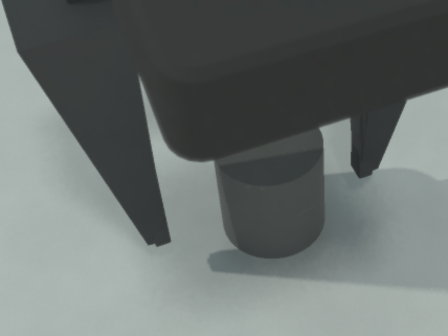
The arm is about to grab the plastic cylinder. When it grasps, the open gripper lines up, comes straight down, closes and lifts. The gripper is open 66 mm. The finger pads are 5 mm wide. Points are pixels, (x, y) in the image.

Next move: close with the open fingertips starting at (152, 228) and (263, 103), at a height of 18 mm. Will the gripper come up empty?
Yes
